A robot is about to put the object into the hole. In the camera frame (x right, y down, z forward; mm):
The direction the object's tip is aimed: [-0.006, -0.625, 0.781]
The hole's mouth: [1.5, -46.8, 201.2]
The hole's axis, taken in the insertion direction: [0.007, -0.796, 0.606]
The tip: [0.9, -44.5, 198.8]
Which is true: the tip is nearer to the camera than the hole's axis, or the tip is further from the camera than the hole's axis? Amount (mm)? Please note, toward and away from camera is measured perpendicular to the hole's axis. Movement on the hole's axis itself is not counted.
0.5 mm nearer
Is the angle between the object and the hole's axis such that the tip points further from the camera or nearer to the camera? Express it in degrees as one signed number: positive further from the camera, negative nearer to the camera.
14.1
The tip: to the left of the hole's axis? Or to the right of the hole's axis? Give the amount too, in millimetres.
0.6 mm left
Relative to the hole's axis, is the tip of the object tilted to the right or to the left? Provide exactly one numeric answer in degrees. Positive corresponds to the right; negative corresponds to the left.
-0.7
